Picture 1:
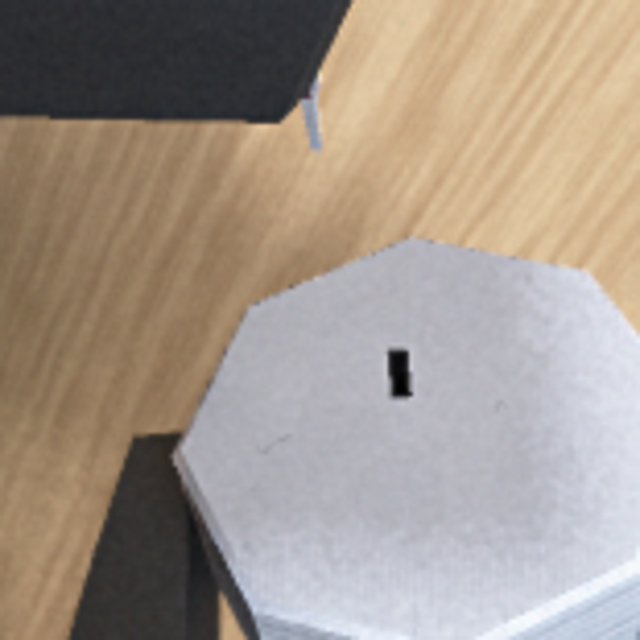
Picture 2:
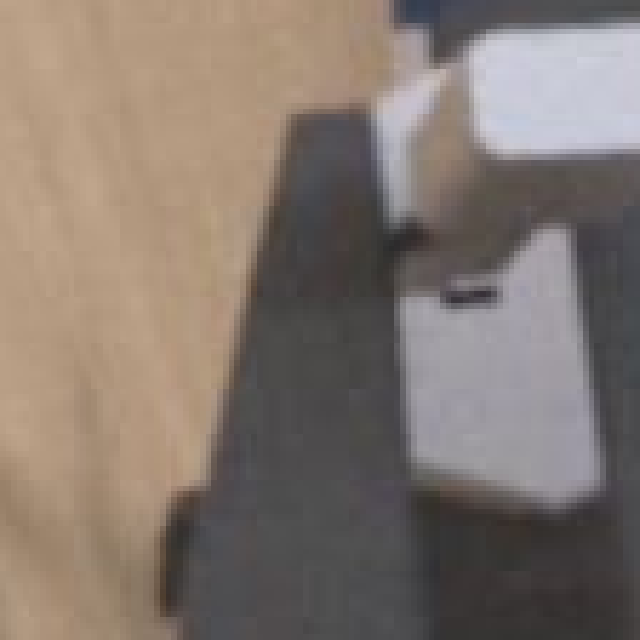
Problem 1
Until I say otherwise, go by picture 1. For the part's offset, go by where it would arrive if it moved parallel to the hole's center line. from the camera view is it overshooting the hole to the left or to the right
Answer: to the left
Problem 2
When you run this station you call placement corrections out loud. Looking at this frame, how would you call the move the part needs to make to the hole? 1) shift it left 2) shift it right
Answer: 2
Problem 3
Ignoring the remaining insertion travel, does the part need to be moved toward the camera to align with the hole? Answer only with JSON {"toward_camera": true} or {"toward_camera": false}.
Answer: {"toward_camera": true}
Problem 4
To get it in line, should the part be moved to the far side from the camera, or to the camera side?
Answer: To the camera side, 3 mm.
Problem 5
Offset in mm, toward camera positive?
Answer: -3 mm
